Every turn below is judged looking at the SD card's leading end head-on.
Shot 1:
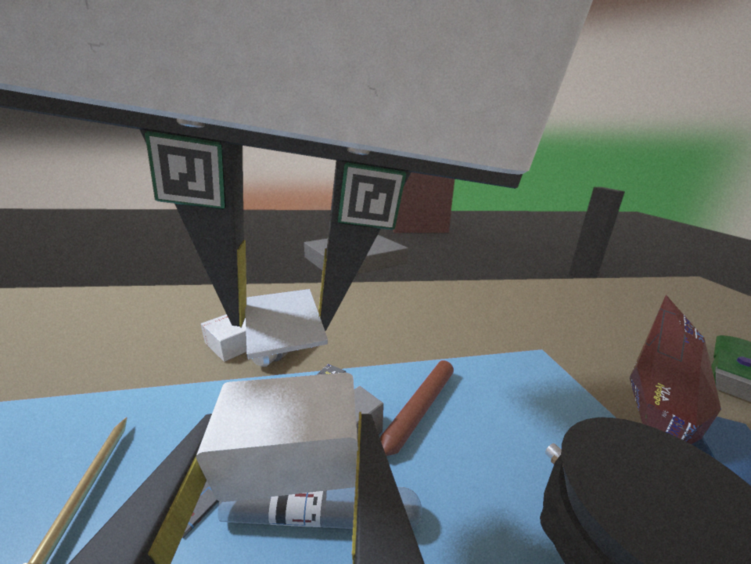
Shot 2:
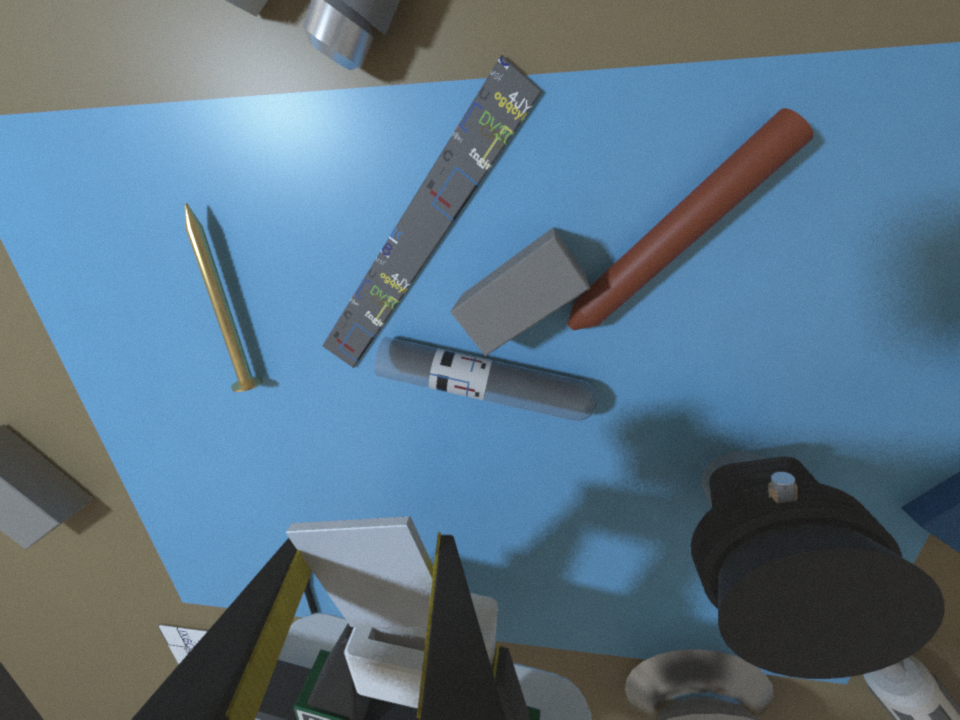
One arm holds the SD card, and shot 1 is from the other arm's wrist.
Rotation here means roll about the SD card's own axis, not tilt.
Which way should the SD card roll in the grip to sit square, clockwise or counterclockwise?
Clockwise
